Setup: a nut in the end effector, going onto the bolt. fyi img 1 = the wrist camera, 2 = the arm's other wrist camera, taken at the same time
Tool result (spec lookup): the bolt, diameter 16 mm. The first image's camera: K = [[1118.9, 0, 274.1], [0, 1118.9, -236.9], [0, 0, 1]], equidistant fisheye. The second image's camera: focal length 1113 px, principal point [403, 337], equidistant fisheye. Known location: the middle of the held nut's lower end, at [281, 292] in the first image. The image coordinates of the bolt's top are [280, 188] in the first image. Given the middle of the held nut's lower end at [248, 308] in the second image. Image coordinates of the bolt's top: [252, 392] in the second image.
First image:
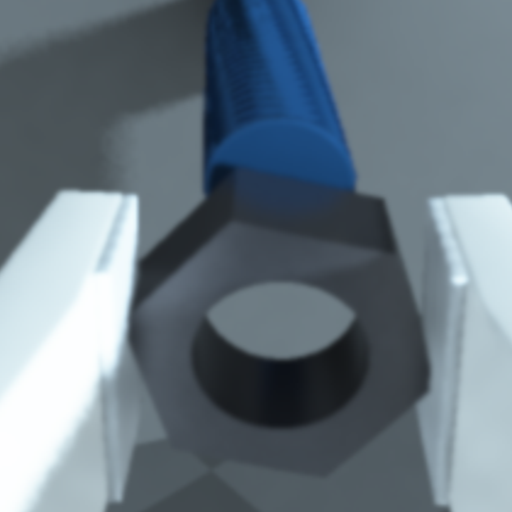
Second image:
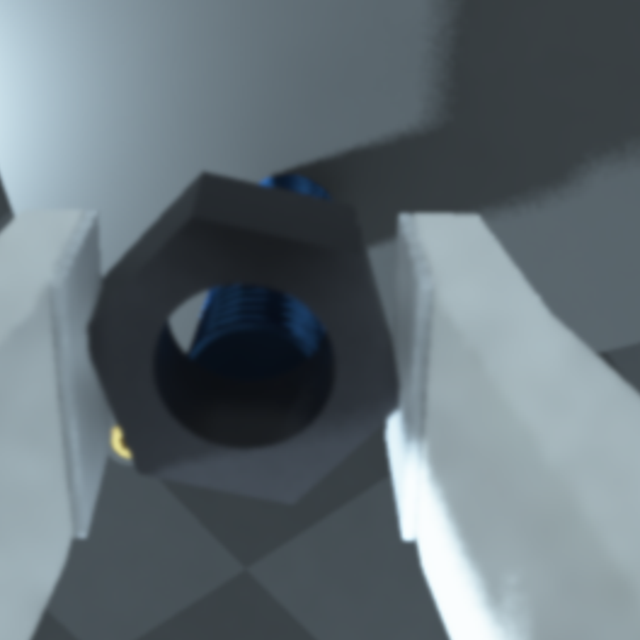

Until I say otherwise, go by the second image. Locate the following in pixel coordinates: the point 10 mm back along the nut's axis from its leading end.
[245, 352]

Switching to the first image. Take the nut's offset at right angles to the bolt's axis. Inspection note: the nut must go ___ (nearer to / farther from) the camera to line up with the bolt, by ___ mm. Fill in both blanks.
Nearer to, 10.6 mm

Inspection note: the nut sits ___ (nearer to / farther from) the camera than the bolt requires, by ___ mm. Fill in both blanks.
Farther from, 10.6 mm

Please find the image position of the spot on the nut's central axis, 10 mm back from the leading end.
[280, 339]

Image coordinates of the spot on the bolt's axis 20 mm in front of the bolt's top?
[293, 283]

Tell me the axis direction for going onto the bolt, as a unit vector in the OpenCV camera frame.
[-0.05, -0.04, 1.00]

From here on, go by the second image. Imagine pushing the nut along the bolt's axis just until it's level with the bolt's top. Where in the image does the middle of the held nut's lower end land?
[251, 297]

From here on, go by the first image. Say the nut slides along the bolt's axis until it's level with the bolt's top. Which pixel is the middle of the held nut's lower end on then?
[279, 279]

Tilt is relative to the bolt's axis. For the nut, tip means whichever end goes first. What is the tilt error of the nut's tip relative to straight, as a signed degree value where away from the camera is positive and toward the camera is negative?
+2°

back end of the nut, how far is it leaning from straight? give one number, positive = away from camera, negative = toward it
-2°

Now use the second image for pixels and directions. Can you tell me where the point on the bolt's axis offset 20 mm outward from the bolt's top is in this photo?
[233, 490]

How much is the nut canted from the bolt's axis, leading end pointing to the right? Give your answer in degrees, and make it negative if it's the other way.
-4

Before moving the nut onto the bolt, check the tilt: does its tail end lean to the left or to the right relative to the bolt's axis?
right

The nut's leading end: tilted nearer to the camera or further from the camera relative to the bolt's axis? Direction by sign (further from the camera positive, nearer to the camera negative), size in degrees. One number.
-1
